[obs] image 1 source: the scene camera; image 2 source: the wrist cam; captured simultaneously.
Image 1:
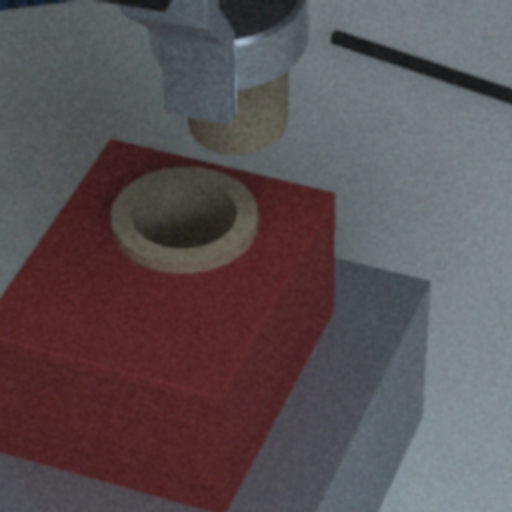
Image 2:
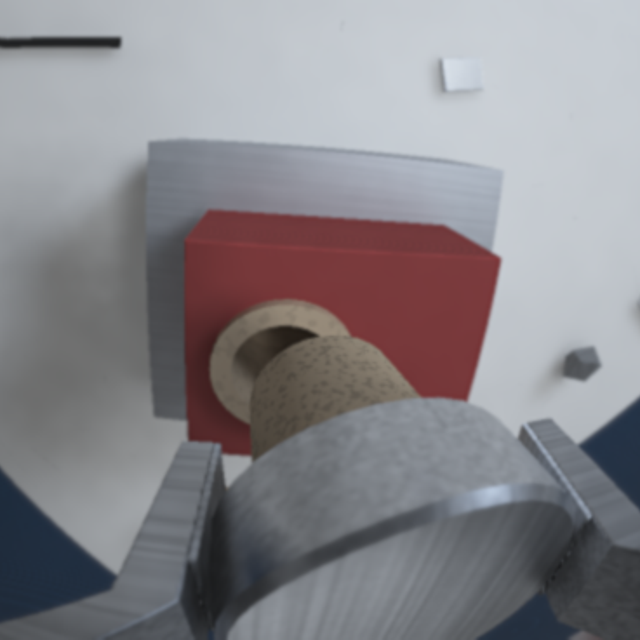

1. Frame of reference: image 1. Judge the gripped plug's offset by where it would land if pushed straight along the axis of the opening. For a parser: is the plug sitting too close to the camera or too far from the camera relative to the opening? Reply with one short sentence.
It is too close to the camera.
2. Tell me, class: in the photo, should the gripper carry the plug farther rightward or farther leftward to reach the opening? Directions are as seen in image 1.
It should carry it farther leftward.
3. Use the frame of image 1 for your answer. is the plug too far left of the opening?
no
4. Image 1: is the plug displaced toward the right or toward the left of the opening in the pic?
toward the right
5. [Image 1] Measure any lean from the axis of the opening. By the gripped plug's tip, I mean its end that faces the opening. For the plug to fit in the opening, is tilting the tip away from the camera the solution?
No
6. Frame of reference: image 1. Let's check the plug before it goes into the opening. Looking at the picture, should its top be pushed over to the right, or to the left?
Right
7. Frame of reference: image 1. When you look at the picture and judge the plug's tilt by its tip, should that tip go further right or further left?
The tip should go further left.
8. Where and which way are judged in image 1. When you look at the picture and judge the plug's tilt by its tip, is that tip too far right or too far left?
The tip is too far right.
